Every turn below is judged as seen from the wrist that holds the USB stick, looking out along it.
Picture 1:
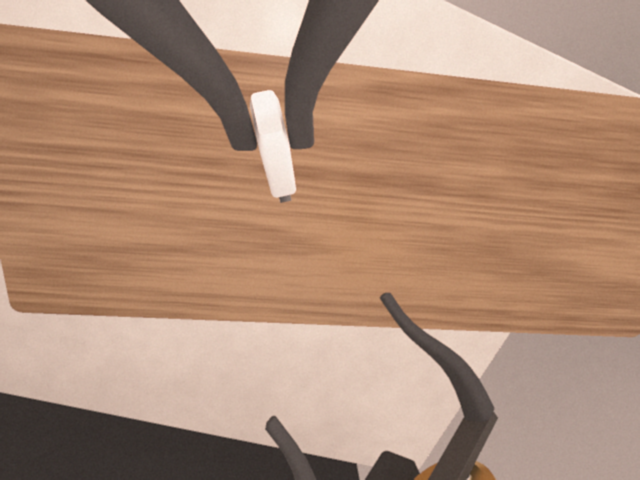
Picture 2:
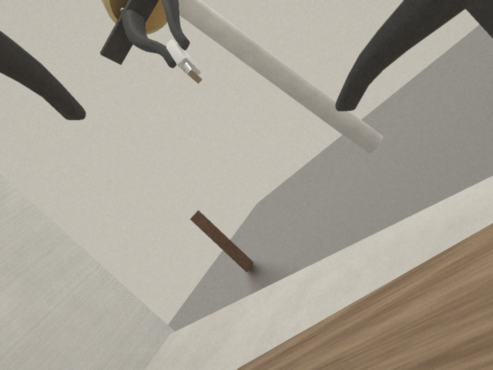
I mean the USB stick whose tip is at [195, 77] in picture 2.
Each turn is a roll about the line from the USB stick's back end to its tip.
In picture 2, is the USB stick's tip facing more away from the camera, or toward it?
toward
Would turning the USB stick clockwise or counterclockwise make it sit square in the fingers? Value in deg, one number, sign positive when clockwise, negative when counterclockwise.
12
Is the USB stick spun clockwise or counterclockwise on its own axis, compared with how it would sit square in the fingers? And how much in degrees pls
counterclockwise, 12°
